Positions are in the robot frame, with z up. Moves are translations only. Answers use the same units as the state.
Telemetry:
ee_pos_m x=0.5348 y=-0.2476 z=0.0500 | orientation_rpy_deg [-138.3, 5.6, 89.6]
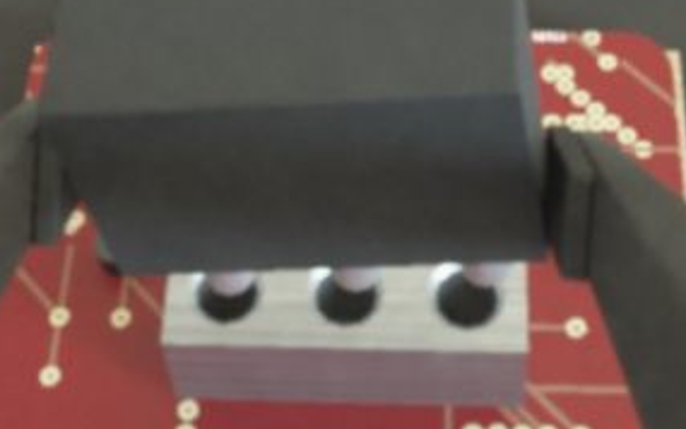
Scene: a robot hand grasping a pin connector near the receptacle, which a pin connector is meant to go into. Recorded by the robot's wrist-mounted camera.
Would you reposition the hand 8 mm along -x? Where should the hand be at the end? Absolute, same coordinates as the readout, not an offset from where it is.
x=0.5268 y=-0.2476 z=0.0500
